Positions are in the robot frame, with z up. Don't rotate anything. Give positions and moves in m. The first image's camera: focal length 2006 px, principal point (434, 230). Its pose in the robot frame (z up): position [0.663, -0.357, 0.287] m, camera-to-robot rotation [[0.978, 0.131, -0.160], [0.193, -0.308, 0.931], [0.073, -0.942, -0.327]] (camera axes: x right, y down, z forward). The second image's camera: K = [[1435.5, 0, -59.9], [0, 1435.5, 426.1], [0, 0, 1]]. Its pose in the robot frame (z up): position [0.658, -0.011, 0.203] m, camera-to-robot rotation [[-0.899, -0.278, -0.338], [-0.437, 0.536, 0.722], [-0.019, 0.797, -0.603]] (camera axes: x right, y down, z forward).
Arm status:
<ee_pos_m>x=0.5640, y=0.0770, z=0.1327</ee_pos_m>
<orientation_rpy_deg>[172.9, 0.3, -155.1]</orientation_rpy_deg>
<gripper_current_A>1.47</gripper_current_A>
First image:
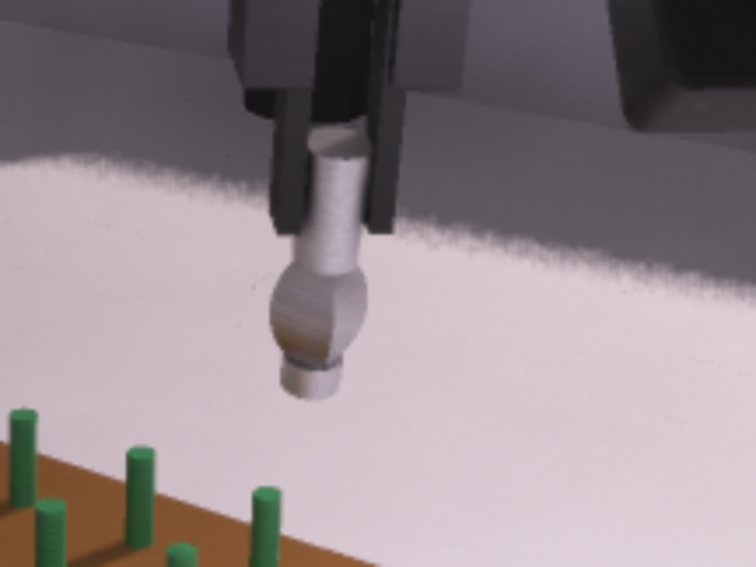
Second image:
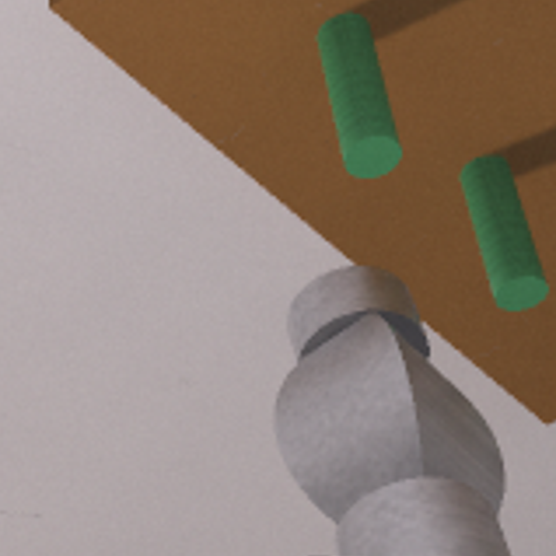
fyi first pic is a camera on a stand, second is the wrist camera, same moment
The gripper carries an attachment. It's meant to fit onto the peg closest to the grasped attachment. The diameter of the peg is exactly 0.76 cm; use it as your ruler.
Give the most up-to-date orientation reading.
[172.9, 0.3, -155.1]

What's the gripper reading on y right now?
0.0770
